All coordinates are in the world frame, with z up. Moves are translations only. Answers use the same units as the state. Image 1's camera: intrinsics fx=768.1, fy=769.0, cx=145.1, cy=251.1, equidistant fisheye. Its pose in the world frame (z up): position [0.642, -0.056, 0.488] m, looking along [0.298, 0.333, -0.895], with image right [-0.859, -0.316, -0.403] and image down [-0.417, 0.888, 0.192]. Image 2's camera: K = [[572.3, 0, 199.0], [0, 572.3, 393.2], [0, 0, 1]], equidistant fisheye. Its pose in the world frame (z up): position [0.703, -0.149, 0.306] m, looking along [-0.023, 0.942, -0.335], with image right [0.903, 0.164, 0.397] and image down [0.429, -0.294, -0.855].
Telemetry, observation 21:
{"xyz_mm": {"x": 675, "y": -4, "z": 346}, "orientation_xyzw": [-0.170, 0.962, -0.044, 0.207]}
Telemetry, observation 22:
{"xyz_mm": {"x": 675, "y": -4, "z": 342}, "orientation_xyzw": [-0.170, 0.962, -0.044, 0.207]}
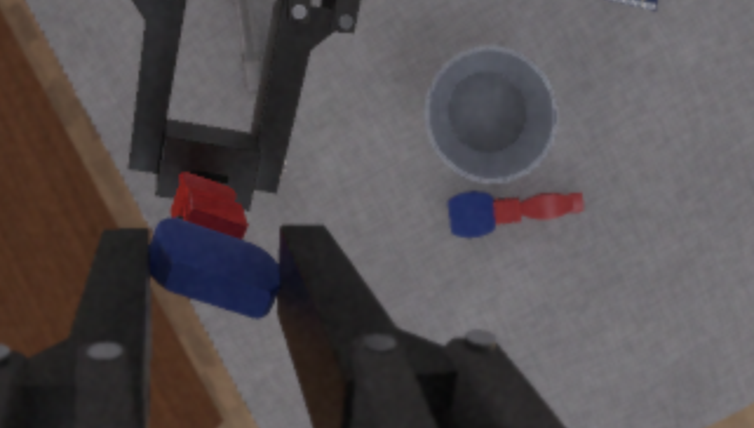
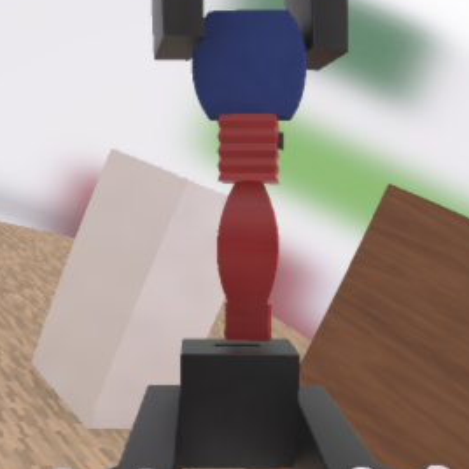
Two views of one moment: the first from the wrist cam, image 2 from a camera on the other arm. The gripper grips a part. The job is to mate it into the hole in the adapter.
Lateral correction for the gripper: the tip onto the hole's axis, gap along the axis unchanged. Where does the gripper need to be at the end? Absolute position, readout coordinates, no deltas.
{"x": 673, "y": -6, "z": 341}
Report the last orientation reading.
[-0.170, 0.962, -0.044, 0.207]
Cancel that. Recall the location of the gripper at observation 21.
{"x": 675, "y": -4, "z": 346}
